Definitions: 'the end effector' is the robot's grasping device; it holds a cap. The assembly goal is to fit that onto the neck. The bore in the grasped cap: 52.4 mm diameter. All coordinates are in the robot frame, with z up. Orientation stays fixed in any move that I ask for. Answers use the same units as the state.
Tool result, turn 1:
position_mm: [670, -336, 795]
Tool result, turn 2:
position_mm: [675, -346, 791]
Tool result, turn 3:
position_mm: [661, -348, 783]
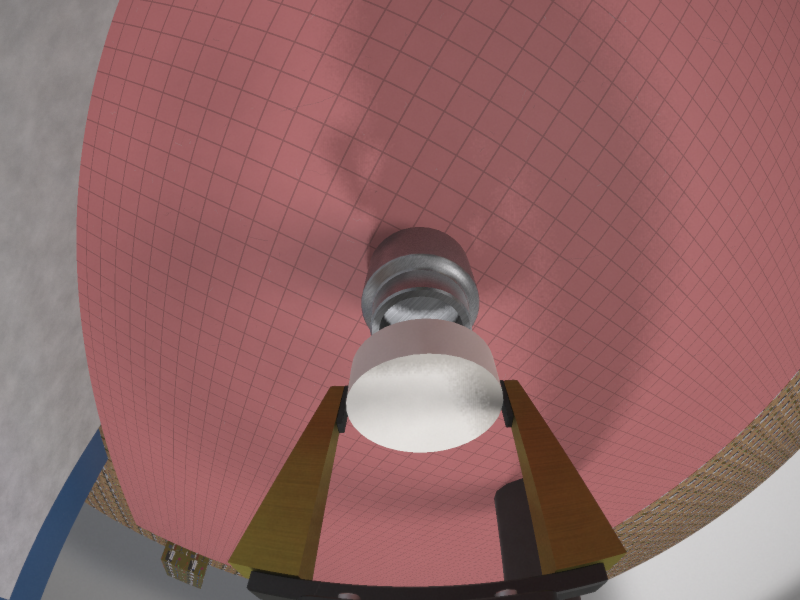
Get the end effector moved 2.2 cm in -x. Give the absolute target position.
[639, -348, 783]
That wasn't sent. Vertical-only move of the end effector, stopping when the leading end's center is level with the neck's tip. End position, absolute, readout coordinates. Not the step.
[661, -348, 744]
